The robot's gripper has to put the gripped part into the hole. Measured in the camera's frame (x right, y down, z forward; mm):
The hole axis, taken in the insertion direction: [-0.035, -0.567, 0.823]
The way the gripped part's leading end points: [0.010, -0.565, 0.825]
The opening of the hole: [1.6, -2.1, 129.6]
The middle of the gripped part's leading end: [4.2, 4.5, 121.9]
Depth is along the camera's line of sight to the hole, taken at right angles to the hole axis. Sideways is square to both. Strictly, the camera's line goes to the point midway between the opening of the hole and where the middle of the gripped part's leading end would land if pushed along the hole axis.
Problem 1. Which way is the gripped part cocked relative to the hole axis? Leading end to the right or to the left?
right
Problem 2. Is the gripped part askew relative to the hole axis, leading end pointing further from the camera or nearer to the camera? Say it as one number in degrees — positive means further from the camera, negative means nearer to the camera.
+0.4
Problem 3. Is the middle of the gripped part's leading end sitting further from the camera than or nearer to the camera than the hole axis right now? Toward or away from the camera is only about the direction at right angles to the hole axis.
further
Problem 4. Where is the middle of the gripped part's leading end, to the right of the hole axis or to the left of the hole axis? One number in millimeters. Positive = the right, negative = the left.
+2.2
